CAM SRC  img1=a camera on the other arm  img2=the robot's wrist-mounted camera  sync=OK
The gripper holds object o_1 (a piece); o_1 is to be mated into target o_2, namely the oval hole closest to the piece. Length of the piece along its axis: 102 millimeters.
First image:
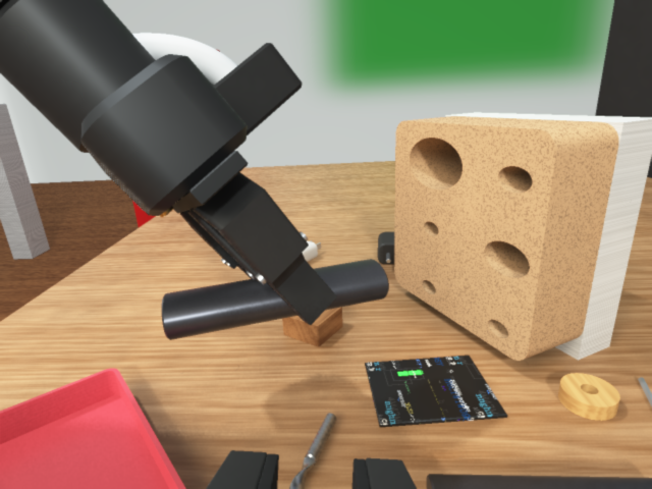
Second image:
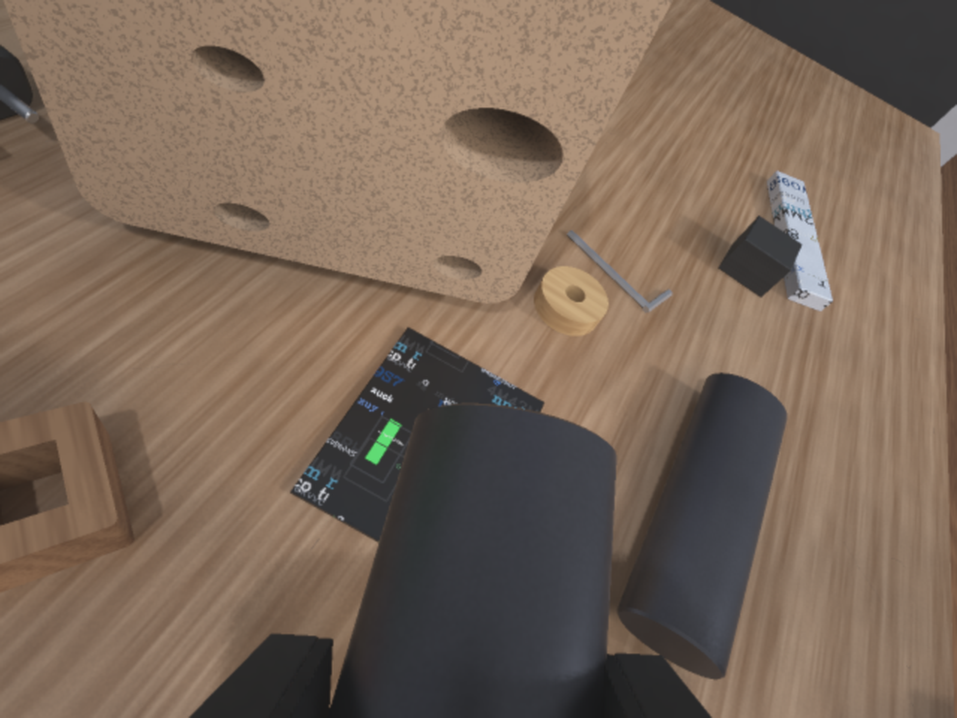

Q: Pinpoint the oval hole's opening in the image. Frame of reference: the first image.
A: (505, 259)

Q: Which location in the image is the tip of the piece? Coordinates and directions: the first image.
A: (376, 278)

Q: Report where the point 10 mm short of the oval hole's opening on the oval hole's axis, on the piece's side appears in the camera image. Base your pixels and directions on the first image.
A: (493, 262)

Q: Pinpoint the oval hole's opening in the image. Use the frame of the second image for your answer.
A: (502, 147)

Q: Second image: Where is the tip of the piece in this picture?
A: (514, 437)

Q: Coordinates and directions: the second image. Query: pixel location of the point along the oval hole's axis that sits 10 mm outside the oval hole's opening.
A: (501, 171)

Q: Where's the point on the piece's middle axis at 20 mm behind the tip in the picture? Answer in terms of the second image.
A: (493, 558)

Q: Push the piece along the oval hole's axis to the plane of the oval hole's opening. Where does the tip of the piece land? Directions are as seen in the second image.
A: (516, 117)

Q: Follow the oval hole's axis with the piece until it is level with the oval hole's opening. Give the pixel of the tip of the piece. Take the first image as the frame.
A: (508, 245)

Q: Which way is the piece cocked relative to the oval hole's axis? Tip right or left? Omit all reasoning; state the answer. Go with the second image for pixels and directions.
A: right

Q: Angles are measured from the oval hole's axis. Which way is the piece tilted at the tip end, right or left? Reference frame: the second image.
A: Right

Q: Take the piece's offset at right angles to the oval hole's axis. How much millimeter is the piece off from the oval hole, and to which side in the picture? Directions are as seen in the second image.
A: 3.6 mm to the right

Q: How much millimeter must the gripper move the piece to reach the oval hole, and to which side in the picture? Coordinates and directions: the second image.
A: 3.6 mm to the left

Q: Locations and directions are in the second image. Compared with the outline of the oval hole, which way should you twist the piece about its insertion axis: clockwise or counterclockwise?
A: Twist it clockwise.

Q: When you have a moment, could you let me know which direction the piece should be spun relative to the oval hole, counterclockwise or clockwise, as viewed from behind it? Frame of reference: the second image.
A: Clockwise

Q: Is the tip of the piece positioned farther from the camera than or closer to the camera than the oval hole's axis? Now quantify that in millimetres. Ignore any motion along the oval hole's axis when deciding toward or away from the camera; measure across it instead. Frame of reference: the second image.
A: 8.6 mm closer

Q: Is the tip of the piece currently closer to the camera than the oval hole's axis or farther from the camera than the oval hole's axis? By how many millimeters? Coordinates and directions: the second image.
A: 8.6 mm closer

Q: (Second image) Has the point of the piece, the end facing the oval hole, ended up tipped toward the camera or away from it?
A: Away from it

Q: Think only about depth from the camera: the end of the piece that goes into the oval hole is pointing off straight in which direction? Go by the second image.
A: Away from the camera
